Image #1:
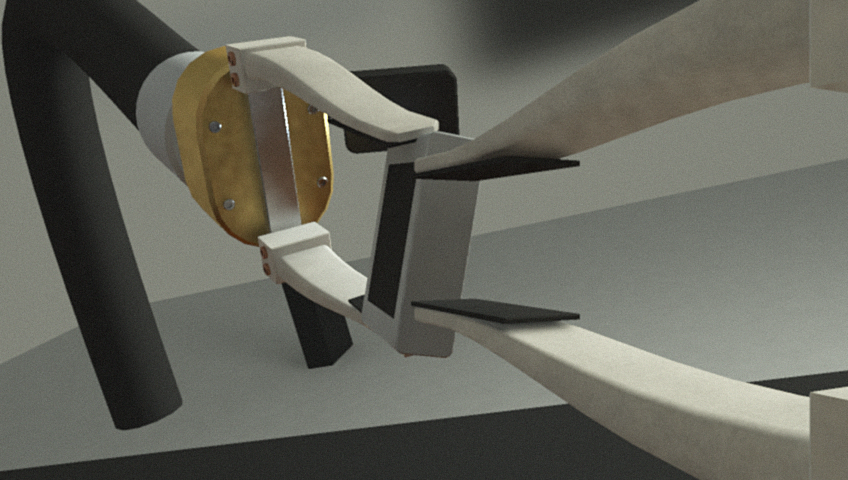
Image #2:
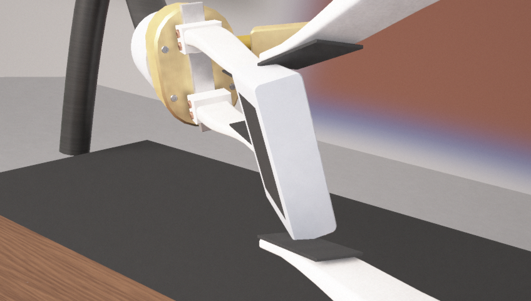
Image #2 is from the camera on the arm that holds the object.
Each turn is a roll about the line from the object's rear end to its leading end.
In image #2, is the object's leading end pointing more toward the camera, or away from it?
away
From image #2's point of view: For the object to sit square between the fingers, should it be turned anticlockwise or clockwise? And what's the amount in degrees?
19° clockwise
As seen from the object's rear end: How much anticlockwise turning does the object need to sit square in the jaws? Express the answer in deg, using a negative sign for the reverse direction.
-19
